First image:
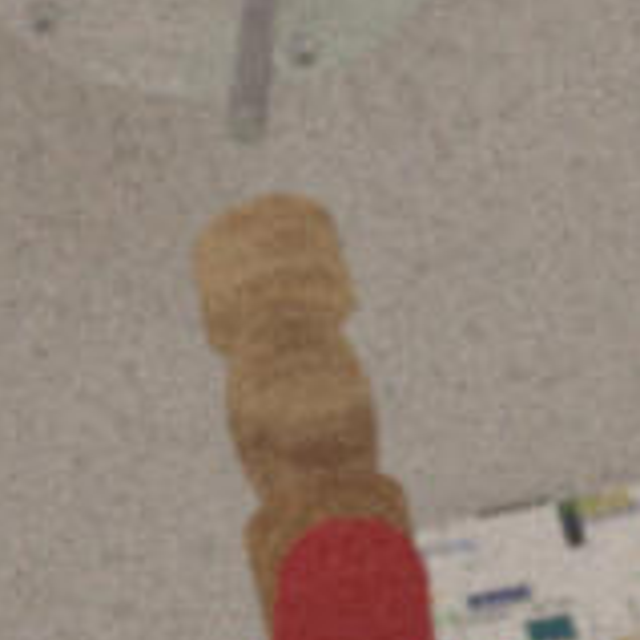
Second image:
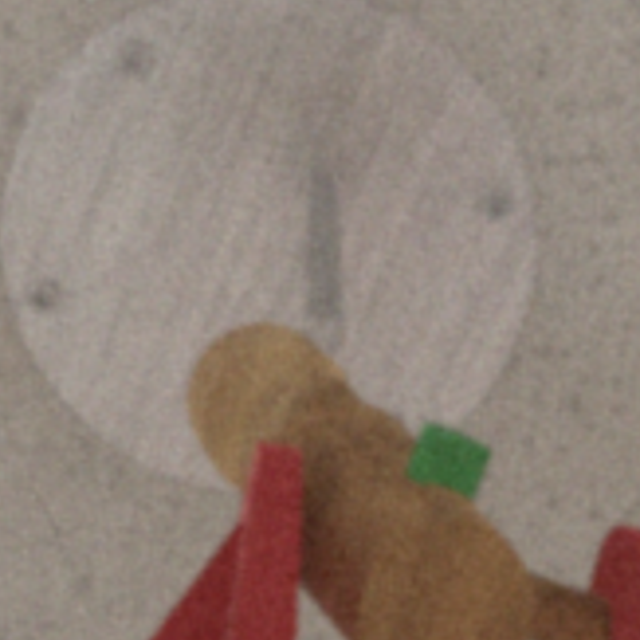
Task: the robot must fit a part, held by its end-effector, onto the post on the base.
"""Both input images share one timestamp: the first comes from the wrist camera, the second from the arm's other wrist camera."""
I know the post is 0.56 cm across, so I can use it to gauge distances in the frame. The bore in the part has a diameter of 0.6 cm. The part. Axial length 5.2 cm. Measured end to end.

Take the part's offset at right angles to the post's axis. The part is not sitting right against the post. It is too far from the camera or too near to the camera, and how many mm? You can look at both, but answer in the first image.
Too near to the camera, by 9 mm.
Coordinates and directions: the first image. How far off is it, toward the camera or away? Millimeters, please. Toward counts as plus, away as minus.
+9 mm
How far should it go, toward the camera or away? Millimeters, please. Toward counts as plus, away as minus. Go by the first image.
-9 mm
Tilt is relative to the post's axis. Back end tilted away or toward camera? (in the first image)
away
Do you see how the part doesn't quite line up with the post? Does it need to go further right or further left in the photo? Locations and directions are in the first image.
It needs to go further left.
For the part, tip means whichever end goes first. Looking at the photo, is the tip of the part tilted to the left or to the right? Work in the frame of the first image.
To the left.
